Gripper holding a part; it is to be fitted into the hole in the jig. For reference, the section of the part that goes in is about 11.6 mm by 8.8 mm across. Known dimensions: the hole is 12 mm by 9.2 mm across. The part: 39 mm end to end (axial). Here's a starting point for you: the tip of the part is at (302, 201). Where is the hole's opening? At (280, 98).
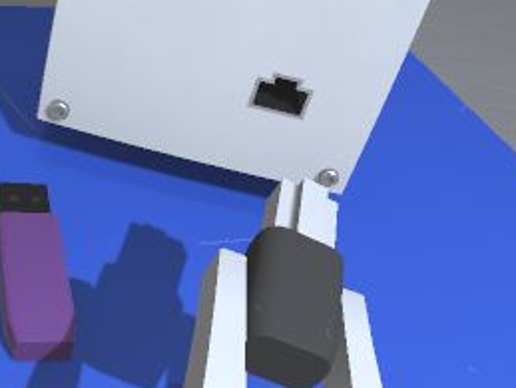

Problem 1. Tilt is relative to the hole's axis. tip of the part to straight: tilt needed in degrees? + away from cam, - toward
-1.9°
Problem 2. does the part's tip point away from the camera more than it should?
yes
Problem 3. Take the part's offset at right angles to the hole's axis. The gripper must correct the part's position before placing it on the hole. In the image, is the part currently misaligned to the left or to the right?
To the right
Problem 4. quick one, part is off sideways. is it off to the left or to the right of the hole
to the right
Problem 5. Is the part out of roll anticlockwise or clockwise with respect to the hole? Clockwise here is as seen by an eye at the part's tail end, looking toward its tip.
Clockwise
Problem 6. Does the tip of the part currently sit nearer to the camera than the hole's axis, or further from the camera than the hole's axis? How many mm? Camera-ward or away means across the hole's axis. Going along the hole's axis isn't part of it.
Nearer, 6 mm
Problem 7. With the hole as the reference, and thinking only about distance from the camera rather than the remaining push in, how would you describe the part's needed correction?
Further from the camera
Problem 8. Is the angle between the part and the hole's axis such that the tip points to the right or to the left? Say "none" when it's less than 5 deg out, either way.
Right
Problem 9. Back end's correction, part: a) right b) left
a
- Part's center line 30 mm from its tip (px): (286, 321)
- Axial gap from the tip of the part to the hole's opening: 43 mm
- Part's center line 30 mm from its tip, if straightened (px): (308, 325)
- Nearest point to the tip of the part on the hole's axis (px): (282, 223)
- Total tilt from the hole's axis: 6.7 deg
